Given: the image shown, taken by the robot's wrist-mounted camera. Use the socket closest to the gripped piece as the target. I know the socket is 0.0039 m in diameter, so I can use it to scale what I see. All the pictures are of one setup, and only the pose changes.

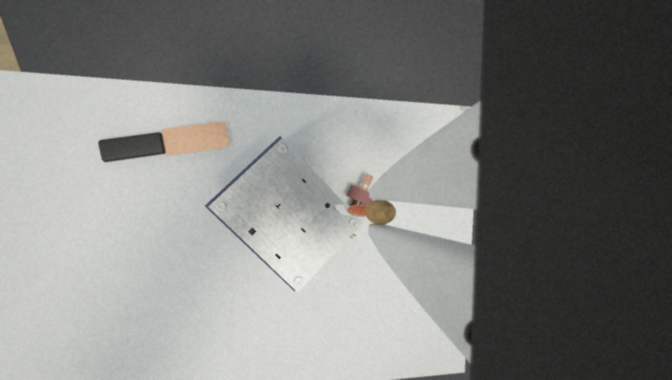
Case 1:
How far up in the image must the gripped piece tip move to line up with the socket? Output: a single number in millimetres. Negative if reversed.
+1.1
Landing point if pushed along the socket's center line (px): (323, 207)

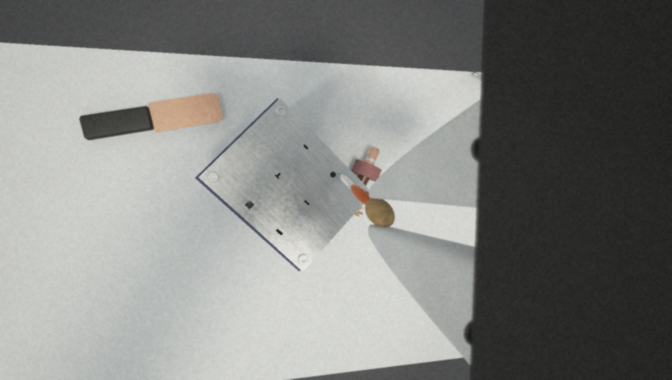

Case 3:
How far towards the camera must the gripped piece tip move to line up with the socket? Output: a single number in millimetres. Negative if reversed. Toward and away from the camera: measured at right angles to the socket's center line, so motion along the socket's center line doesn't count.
+3.5
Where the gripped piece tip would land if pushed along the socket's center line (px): (338, 175)

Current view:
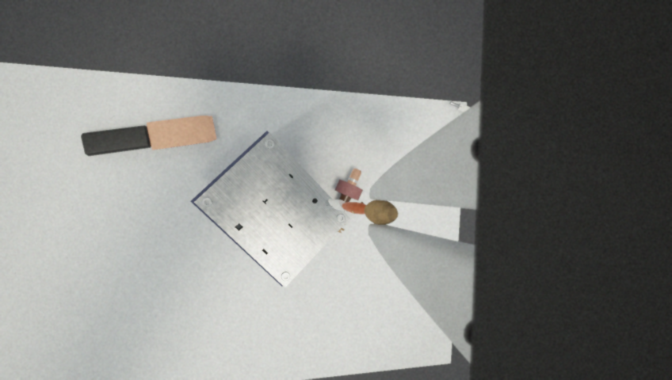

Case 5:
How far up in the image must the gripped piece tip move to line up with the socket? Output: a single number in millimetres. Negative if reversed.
0.0
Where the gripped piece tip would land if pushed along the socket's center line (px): (315, 200)
